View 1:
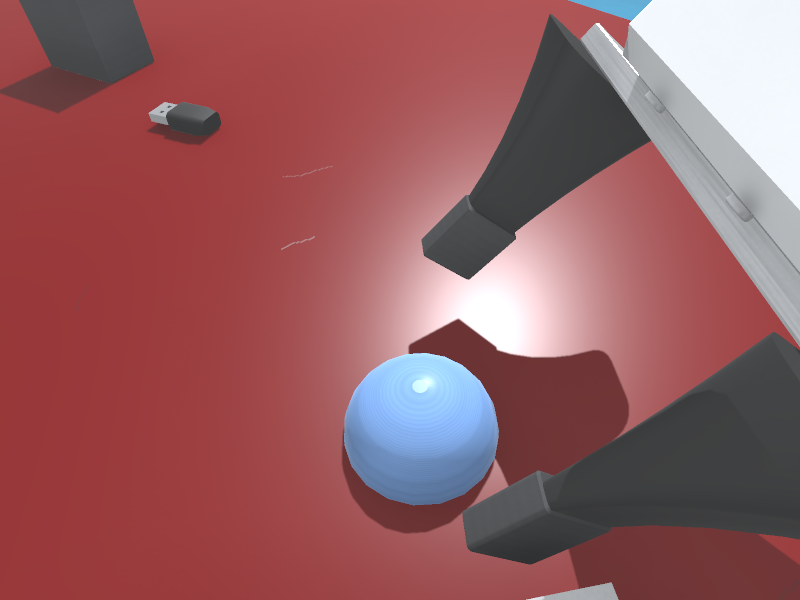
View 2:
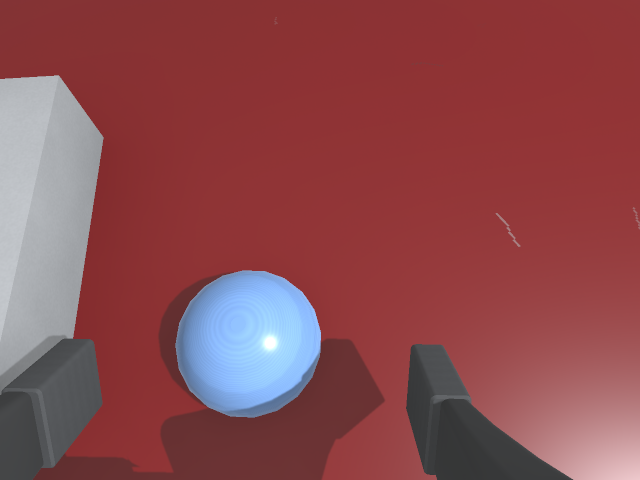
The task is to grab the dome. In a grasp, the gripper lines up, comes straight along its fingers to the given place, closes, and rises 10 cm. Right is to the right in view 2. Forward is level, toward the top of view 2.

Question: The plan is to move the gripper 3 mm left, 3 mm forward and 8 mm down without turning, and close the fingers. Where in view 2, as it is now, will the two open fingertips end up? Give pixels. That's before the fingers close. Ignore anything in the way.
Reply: [103, 364] and [389, 368]

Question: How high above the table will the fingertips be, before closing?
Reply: 12 mm

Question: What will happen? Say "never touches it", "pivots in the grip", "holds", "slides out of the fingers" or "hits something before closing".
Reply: slides out of the fingers
